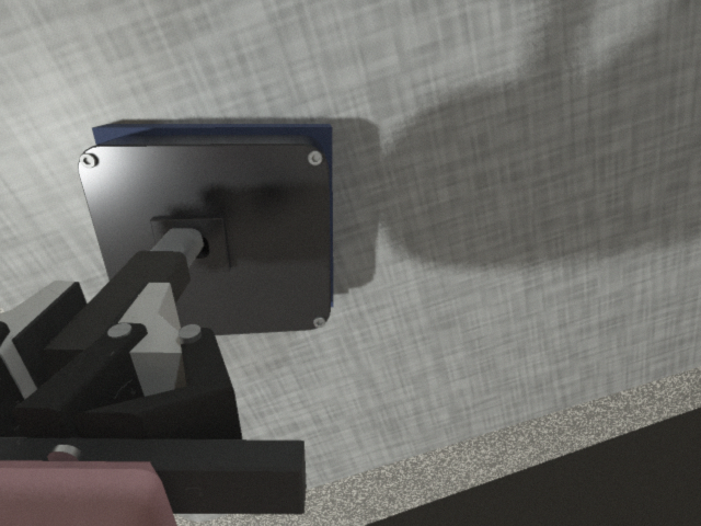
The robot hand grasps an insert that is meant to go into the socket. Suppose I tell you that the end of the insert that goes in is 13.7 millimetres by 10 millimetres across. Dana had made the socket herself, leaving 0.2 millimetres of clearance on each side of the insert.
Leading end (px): (185, 239)
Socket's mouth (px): (191, 247)
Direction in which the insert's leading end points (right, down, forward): [-0.01, -0.50, 0.87]
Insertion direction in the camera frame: [-0.11, -0.42, 0.90]

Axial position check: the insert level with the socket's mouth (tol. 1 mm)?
Yes
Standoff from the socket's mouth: 1.0 mm
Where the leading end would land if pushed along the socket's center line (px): (186, 238)

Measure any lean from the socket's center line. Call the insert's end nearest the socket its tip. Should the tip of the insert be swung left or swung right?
It should be swung left.

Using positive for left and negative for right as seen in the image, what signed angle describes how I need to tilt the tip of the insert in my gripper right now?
6°

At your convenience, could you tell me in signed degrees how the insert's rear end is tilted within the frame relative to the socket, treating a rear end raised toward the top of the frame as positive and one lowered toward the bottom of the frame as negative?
-5°

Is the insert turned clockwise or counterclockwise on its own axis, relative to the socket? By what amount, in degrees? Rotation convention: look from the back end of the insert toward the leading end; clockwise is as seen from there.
Clockwise, 1 degree

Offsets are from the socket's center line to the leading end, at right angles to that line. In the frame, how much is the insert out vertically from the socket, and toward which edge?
4.0 mm, toward the top edge

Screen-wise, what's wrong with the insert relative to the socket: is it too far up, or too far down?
It's too far up on the screen.
